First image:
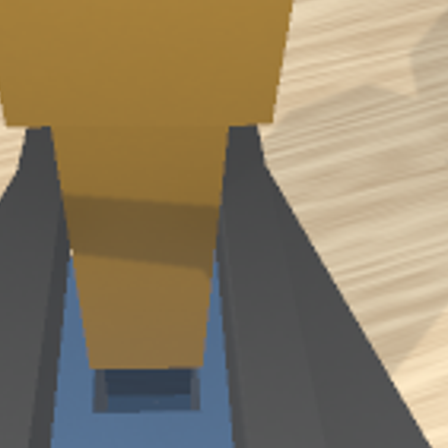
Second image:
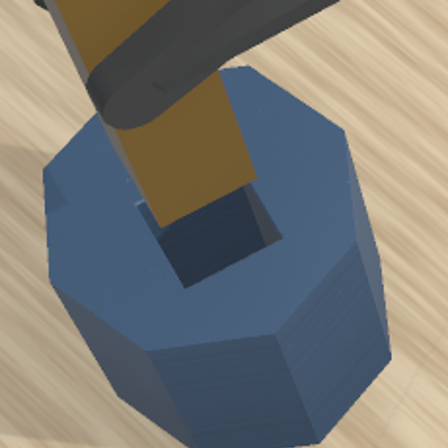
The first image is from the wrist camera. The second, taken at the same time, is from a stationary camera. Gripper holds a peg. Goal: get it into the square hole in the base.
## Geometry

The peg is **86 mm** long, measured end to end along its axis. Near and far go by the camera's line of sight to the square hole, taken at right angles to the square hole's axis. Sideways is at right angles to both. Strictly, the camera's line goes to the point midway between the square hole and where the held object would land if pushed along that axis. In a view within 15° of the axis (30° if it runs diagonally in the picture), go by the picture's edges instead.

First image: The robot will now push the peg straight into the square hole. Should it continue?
Yes. It's lined up and straight, so slide it straight in.
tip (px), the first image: (146, 316)
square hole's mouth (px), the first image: (147, 359)
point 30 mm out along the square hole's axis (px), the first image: (145, 271)
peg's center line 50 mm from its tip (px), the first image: (140, 99)
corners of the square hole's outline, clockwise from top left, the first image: (96, 312), (197, 311), (200, 409), (94, 410)
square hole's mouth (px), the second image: (208, 221)
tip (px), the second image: (185, 161)
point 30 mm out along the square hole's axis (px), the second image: (161, 110)
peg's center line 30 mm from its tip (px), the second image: (133, 39)
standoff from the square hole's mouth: 16.6 mm
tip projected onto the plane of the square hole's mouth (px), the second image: (209, 220)
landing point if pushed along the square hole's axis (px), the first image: (147, 360)

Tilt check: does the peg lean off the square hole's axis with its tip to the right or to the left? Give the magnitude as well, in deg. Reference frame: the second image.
0°
